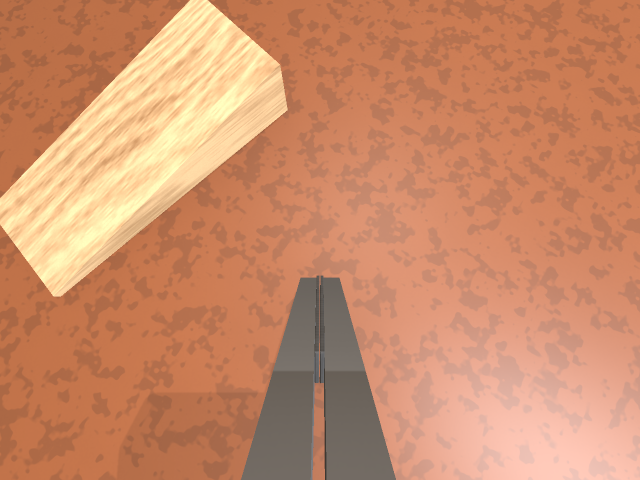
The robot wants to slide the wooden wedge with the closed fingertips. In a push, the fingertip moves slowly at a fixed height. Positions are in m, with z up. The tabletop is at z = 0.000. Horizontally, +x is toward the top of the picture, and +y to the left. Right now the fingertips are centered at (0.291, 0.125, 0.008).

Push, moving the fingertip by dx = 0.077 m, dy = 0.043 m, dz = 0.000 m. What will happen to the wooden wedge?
It slides, and turns counterclockwise by about 20° (seen from above).

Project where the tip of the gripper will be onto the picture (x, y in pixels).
(216, 102)

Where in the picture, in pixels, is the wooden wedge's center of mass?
(167, 124)

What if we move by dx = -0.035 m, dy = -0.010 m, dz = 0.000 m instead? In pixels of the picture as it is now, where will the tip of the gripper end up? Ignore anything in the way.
(348, 397)

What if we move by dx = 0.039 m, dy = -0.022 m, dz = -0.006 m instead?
(374, 192)

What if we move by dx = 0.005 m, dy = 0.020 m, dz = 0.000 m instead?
(265, 272)

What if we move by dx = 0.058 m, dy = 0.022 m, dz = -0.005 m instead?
(267, 148)
